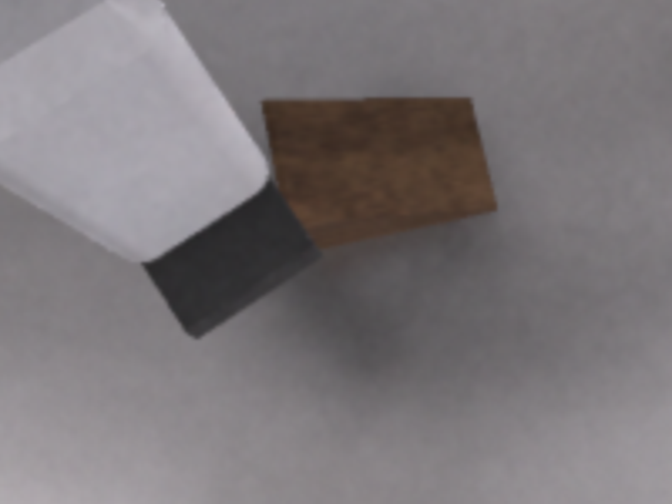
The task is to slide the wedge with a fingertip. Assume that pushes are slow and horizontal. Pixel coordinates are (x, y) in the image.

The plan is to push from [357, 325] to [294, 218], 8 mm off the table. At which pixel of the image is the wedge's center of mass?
[360, 169]

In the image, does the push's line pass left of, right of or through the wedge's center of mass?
Left of it

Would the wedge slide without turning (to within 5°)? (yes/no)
no
